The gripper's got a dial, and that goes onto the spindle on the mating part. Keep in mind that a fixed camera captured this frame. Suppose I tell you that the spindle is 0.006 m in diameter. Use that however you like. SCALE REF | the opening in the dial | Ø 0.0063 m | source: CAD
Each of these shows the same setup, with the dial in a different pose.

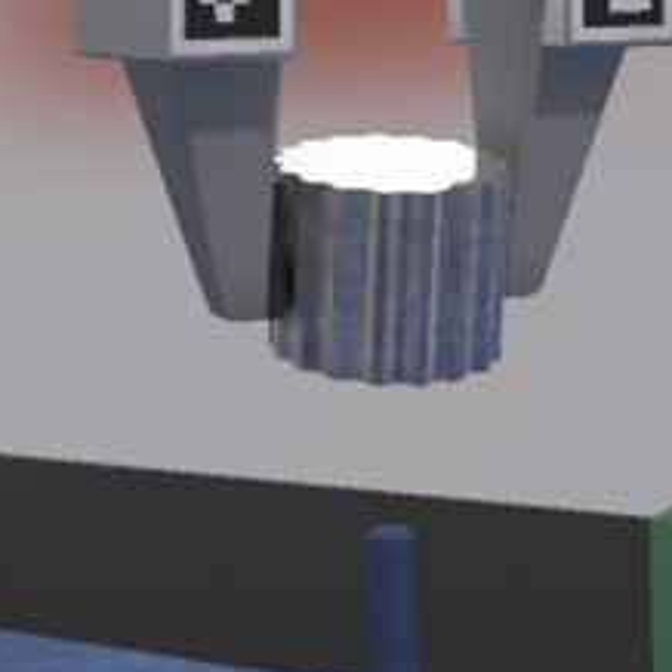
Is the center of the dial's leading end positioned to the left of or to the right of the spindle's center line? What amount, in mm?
Left, 0.1 mm
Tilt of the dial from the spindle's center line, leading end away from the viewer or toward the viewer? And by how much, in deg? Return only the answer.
Away, 11 degrees
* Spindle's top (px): [389, 528]

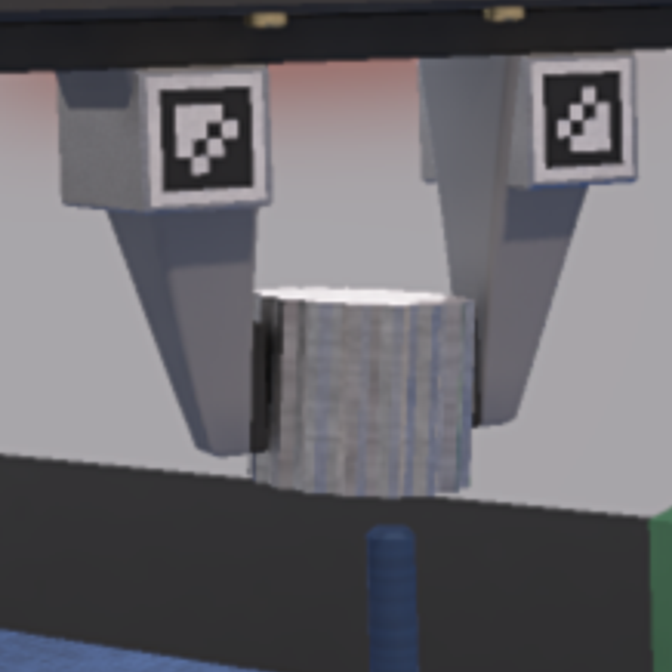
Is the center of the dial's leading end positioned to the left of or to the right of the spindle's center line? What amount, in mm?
Left, 3.8 mm
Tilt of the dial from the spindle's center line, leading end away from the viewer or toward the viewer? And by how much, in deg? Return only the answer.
Toward, 3 degrees
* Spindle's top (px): [389, 528]

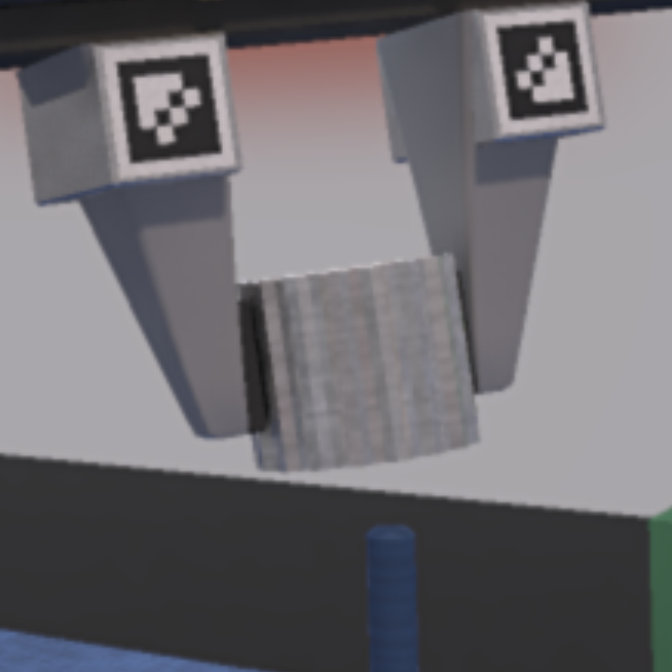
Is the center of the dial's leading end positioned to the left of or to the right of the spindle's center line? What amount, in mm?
Left, 2.5 mm
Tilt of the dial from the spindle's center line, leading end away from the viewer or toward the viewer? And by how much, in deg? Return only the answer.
Toward, 5 degrees
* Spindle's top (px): [389, 528]
